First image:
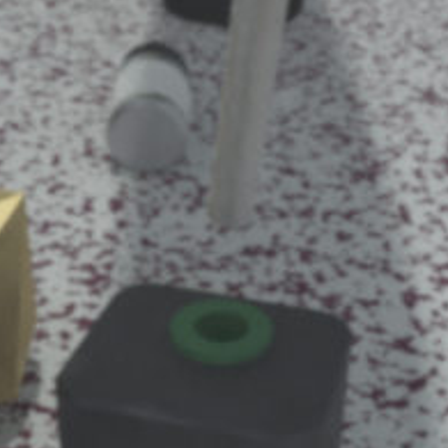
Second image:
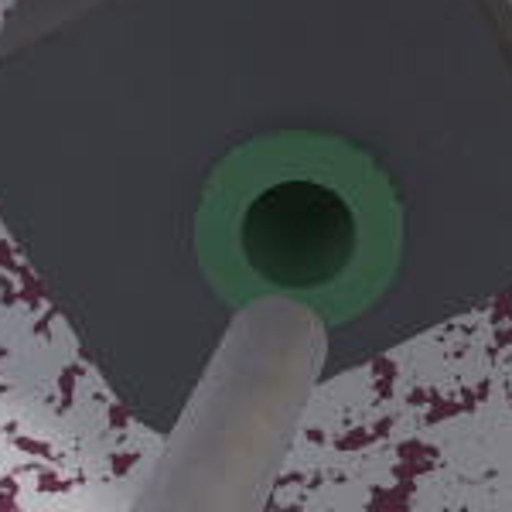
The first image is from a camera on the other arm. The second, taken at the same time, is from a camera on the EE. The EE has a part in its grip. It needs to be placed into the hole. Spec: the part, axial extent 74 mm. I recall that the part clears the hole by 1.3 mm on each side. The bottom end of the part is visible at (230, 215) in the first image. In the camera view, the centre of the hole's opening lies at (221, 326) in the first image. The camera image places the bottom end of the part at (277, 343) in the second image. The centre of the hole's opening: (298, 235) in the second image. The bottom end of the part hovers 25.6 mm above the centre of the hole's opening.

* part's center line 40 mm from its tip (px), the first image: (258, 14)
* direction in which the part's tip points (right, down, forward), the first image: [-0.15, 0.77, 0.63]
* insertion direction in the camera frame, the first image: [-0.06, 0.84, 0.53]
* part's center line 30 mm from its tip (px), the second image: (203, 498)
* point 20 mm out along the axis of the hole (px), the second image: (294, 316)
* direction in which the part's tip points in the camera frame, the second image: [0.16, -0.36, 0.92]
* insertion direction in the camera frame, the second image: [0.01, -0.39, 0.92]
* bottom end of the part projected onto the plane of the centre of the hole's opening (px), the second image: (284, 236)
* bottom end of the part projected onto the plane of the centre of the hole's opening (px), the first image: (226, 329)

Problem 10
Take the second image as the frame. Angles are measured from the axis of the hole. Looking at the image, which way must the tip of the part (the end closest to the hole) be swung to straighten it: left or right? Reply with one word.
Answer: left

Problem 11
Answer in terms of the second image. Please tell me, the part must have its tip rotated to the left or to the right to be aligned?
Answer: To the left.
